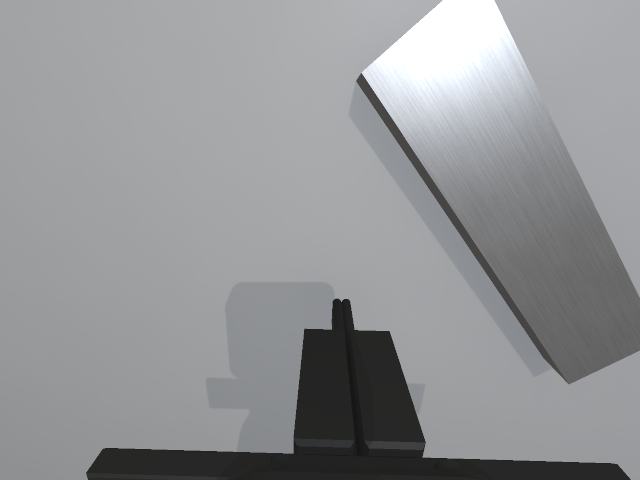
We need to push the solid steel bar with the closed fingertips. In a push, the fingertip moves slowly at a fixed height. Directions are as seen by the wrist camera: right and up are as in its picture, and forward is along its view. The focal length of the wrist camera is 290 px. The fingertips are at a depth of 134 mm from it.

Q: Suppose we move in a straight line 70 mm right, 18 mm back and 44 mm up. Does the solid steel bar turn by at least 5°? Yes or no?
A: Yes

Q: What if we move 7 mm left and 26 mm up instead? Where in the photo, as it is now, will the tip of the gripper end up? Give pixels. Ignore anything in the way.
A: (325, 253)

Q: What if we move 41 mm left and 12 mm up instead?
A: (250, 284)

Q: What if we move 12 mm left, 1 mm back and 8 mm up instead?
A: (314, 295)

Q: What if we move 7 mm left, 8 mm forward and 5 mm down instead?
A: (325, 318)
